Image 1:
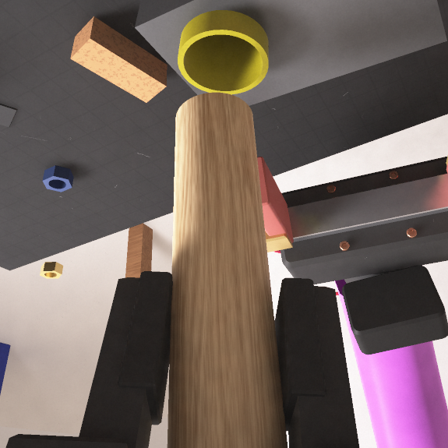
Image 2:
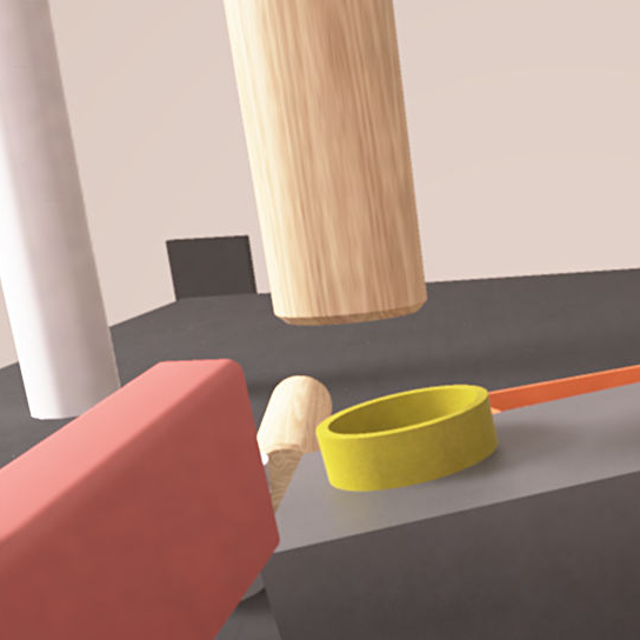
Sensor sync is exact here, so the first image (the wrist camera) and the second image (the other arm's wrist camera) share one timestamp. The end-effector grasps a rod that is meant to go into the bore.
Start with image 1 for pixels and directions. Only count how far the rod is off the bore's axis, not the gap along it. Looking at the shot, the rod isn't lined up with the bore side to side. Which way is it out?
Left
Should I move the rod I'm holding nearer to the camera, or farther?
I should move it nearer.
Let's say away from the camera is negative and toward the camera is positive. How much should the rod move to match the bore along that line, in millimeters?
+5 mm
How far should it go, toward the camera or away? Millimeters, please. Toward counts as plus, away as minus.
+5 mm
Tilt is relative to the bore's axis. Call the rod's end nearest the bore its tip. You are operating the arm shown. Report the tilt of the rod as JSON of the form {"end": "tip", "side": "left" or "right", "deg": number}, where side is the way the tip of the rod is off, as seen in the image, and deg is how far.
{"end": "tip", "side": "left", "deg": 5}
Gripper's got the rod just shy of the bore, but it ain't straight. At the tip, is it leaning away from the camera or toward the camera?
Away
